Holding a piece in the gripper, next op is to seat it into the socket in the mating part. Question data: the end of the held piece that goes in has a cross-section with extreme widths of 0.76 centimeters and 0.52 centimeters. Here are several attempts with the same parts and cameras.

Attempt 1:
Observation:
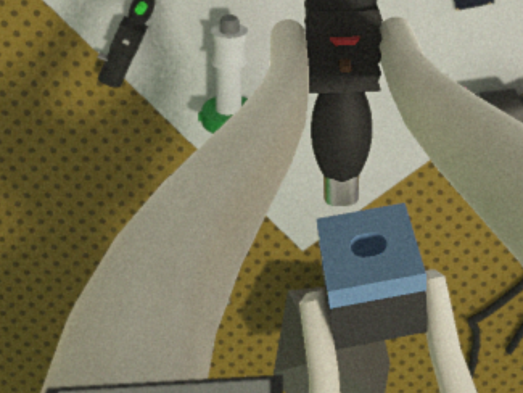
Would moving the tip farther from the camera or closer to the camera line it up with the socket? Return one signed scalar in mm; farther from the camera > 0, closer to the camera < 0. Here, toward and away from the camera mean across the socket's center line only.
8.1

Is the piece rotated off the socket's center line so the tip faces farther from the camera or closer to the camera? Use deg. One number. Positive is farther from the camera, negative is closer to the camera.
-14.6

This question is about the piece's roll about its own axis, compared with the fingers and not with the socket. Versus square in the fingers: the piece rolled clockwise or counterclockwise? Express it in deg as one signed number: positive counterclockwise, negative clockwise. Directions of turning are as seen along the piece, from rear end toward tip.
0.0

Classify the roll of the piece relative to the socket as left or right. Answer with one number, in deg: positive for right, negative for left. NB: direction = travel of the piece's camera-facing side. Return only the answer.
-4.1
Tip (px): (341, 199)
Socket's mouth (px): (368, 244)
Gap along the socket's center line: 25.7 mm

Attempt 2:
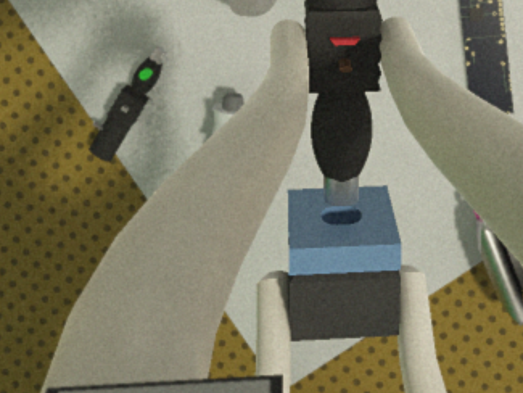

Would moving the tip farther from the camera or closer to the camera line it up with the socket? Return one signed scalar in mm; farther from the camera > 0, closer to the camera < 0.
0.0

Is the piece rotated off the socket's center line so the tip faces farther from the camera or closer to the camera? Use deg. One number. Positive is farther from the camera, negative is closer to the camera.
0.0

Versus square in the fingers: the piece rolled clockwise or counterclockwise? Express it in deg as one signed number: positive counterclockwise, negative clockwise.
0.0

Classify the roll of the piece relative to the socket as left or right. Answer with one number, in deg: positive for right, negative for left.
0.0
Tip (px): (341, 199)
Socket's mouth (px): (341, 215)
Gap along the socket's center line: 3.9 mm

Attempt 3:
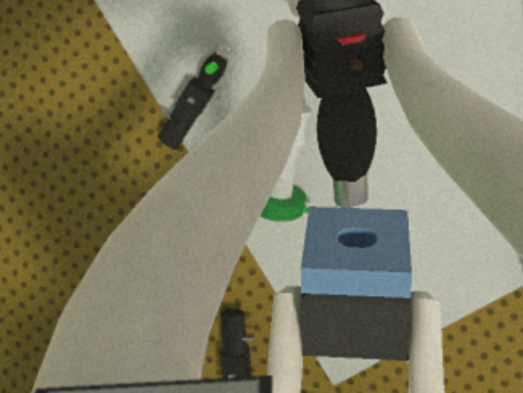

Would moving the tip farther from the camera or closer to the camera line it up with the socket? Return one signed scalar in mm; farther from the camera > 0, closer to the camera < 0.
1.3

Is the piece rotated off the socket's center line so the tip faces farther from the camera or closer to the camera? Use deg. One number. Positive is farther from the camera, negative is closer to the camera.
-1.5

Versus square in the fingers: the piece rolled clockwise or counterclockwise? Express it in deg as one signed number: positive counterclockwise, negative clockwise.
14.8

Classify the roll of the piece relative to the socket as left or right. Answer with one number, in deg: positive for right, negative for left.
22.2
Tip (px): (351, 199)
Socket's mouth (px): (357, 237)
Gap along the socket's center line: 10.2 mm

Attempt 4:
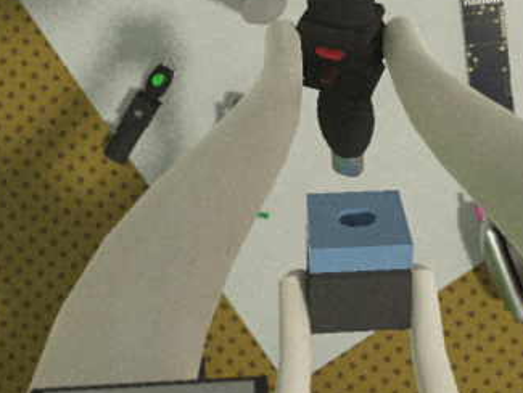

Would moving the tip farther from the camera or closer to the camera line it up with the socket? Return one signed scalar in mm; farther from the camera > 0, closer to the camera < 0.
0.4

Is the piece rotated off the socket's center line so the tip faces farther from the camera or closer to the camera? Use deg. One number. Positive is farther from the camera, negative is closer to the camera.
17.4

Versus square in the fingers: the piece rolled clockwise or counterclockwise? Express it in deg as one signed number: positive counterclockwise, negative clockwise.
-25.9

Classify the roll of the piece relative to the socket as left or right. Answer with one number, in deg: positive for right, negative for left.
-26.5
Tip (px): (347, 167)
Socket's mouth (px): (356, 217)
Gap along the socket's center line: 13.3 mm

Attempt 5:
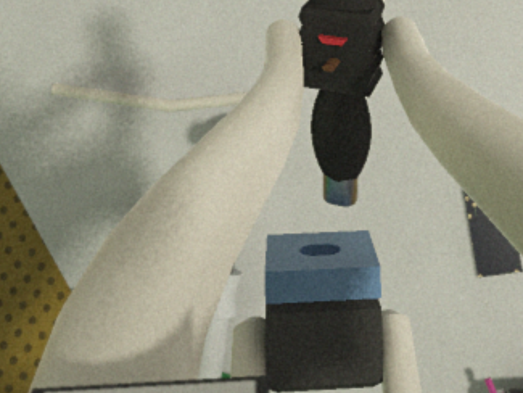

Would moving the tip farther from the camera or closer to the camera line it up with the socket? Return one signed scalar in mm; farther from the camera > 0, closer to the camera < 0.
-1.8

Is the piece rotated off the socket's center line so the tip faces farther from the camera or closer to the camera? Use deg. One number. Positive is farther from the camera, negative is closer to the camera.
17.5

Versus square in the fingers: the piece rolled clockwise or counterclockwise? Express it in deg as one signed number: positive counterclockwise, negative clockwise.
-21.7

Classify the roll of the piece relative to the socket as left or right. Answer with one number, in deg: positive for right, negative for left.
-21.6
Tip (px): (340, 198)
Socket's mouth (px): (320, 249)
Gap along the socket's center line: 9.8 mm

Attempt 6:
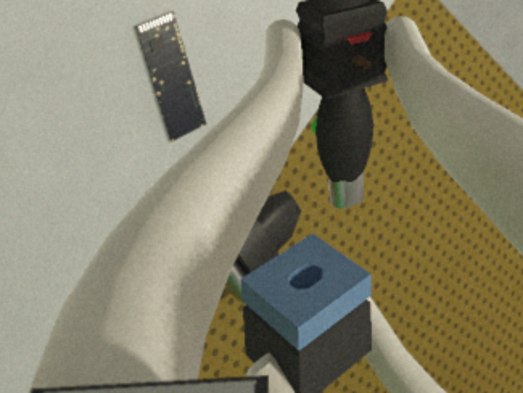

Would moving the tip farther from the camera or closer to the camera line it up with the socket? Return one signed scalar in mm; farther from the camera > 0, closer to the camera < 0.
9.5

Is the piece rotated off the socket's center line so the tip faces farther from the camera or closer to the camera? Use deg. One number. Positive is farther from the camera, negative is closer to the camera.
-2.0

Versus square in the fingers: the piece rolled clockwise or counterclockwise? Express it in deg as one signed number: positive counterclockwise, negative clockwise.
26.9

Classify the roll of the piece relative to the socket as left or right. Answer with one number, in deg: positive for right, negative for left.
-12.7
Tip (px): (346, 199)
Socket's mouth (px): (306, 276)
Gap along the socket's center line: 27.3 mm

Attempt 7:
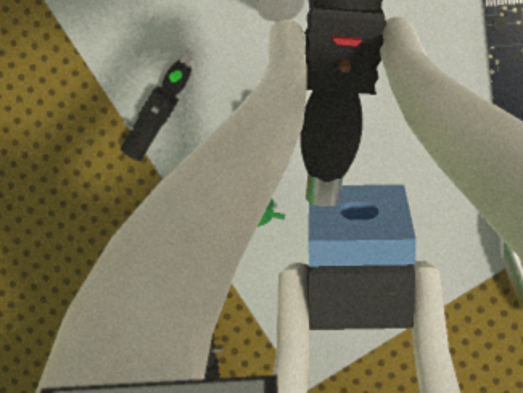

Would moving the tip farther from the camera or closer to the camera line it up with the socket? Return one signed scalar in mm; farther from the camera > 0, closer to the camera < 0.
7.2

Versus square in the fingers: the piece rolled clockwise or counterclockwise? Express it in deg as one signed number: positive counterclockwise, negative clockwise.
0.0

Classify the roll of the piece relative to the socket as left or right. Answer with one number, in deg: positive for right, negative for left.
2.4
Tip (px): (322, 199)
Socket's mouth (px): (359, 210)
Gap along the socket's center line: 7.7 mm
